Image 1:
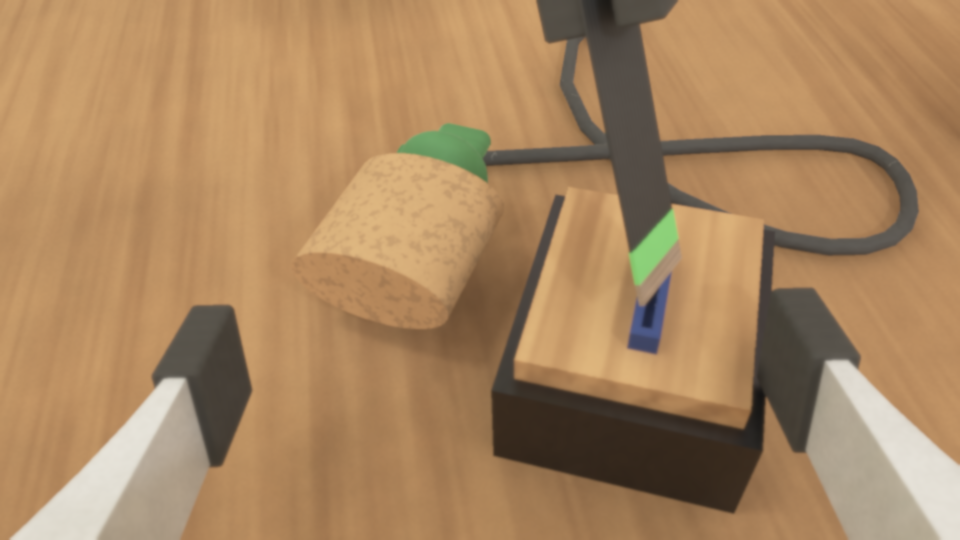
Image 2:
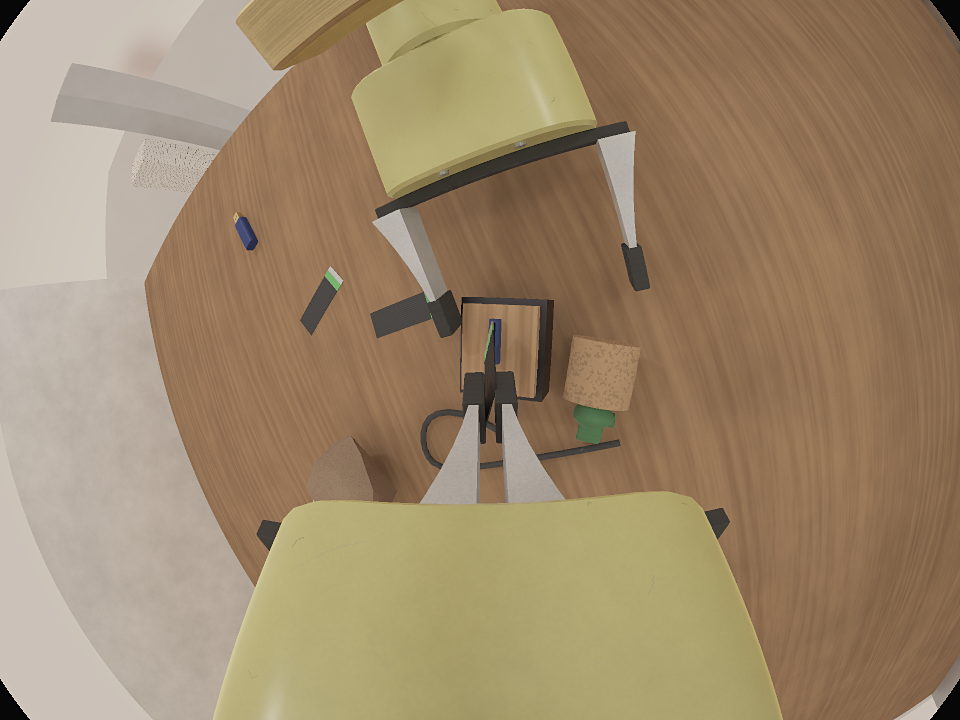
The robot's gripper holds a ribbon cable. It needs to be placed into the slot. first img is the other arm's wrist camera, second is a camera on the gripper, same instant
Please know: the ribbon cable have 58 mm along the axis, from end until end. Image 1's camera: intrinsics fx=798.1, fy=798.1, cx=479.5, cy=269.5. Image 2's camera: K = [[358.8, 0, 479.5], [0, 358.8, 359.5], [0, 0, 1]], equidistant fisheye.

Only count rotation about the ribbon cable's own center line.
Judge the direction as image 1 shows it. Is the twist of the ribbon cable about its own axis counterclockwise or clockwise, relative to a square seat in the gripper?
Clockwise

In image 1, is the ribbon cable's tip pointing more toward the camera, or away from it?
Away
